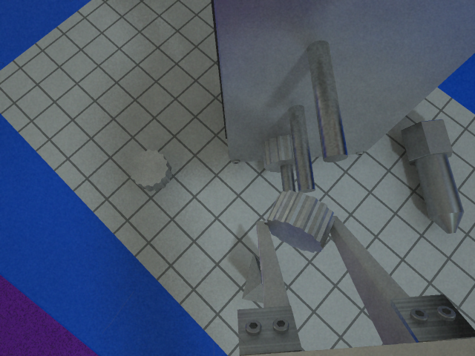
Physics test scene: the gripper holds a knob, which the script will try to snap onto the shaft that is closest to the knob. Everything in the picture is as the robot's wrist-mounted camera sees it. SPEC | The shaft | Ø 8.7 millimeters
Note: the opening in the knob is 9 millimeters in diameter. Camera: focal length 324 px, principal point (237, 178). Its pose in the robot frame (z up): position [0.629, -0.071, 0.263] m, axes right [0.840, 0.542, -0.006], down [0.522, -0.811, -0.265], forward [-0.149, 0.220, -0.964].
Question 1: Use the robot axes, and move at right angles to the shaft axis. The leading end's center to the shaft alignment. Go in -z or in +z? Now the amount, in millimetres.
1 mm +z
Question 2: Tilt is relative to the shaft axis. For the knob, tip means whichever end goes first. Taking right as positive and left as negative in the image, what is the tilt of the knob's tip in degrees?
28°
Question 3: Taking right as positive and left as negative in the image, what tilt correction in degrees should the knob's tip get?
-28°
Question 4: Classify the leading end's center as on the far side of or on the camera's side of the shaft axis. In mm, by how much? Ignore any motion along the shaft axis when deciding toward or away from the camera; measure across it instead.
Unclear from this view: probably between 7 mm to the camera's side and 4 mm to the far side. I'd look again from closer, or from another side.
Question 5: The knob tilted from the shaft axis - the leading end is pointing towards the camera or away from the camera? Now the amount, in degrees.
19° away
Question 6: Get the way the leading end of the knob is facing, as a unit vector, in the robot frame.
[-0.08, 0.98, -0.17]
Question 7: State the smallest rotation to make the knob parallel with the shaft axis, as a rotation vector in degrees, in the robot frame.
[8, 6, 32]
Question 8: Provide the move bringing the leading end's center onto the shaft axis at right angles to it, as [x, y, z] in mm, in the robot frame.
[1.2, 0.9, 0.6]
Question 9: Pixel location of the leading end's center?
(305, 207)
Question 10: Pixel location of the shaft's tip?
(306, 191)
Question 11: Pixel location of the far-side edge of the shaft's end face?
(307, 192)
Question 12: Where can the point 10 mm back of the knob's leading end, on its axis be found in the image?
(298, 224)
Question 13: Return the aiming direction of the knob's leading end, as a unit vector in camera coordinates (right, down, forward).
[0.46, -0.79, 0.39]
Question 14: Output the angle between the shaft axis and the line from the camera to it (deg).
78
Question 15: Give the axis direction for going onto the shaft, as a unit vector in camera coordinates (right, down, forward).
[-0.07, -0.96, 0.27]
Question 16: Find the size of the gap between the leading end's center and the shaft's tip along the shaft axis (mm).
9
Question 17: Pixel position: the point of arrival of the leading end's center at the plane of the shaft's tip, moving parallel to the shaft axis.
(303, 191)
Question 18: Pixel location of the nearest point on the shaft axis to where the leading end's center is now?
(308, 207)
